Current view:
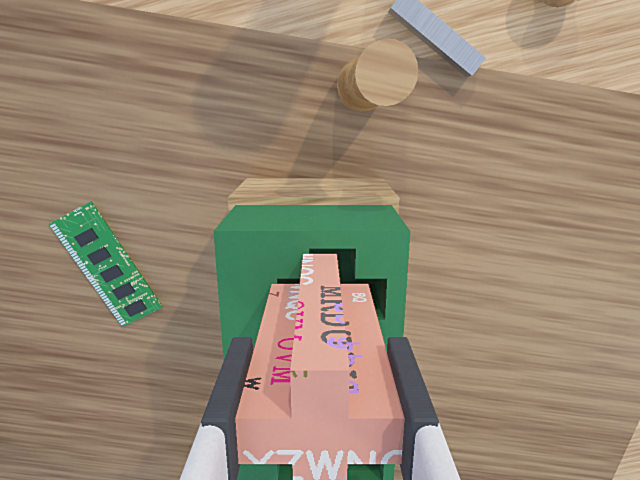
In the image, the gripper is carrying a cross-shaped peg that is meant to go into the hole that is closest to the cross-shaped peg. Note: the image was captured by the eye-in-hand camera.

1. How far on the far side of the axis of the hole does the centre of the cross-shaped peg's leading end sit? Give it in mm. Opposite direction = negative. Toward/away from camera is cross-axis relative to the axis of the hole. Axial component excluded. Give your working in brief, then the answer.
Tip at (319, 299), hole at (331, 299)
Gap along the axis ≈ 0.1 mm
Pushed straight in, it lands at (319, 298)
Its miss has a component of 1.2 px to the near side
Scale that way ≈ 2.23 px/mm
Offset = 1.2 / 2.23 = 0.5 mm
Final answer: -0.5
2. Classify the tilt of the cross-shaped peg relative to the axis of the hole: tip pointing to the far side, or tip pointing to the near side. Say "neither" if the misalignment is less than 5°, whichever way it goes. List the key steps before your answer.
If it were straight, the cross-shaped peg would be seen about 25° from end-on
It's seen about 25° from end-on
Its back end leans 25 - 25 = 0°
Final answer: neither
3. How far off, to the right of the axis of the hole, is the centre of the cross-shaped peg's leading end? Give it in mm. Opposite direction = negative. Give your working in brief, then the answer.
Tip at (319, 299), hole at (331, 299)
Gap along the axis ≈ 0.1 mm
Pushed straight in, it lands at (319, 298)
Its miss has a component of 11.9 px left
Scale that way ≈ 2.45 px/mm
Offset = 11.9 / 2.45 = 4.9 mm
Final answer: -4.9
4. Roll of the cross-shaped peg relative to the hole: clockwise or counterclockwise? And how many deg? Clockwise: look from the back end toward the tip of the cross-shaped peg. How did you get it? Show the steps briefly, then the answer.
Across its tip, its midline runs from (272, 299) to (367, 299)
Matched to the hole, that would run from (272, 299) to (367, 299)
So it's rolled about 0°
Final answer: 0°
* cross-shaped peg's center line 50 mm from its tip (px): (319, 372)
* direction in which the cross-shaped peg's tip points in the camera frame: [0.00, -0.30, 0.95]
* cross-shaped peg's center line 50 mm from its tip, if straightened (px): (319, 372)
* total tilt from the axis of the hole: 0°
